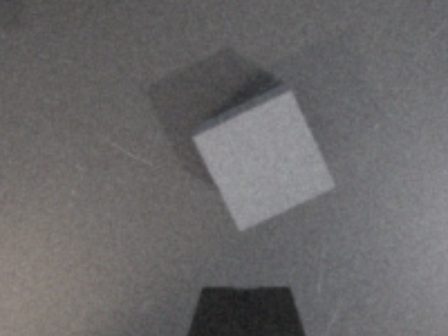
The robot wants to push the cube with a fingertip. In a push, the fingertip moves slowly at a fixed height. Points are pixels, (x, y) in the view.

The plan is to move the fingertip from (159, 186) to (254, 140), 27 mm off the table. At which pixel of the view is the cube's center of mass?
(263, 152)

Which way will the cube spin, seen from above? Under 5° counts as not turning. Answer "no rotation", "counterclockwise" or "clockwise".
clockwise
